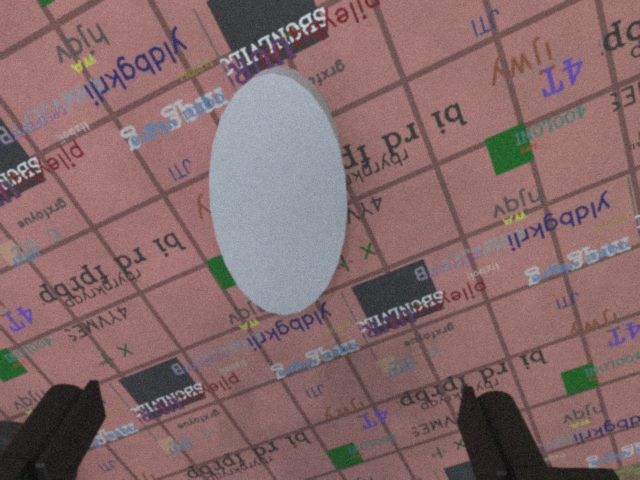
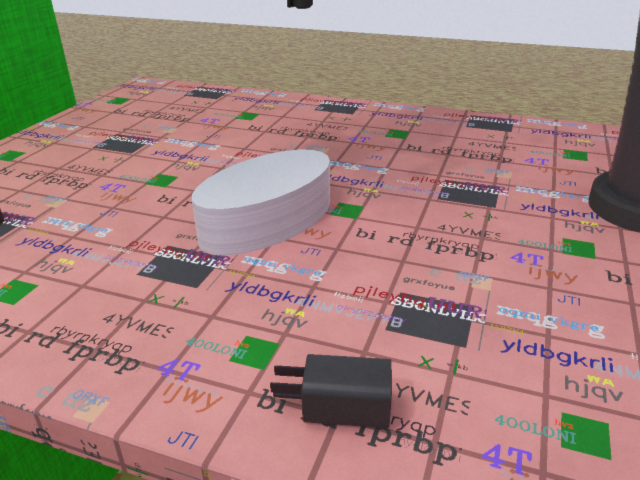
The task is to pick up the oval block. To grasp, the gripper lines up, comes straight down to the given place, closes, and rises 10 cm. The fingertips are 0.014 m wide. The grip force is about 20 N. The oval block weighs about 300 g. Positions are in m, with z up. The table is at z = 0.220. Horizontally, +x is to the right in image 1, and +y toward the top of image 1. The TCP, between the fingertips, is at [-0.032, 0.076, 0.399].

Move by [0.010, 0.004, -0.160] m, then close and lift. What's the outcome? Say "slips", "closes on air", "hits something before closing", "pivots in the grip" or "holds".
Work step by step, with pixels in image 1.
Open fingertips: [235, 195] and [406, 198]
Their height above the table: 0.018 m
Way in: a finger hits the oval block at [210, 205].
Answer: hits something before closing

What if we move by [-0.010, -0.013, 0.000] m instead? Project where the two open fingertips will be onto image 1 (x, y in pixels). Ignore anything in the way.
[78, 433] and [420, 438]

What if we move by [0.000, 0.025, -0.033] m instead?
[131, 263] and [442, 268]

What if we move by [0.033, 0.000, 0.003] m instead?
[219, 407] and [584, 413]

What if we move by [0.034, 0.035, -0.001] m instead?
[214, 288] and [613, 294]
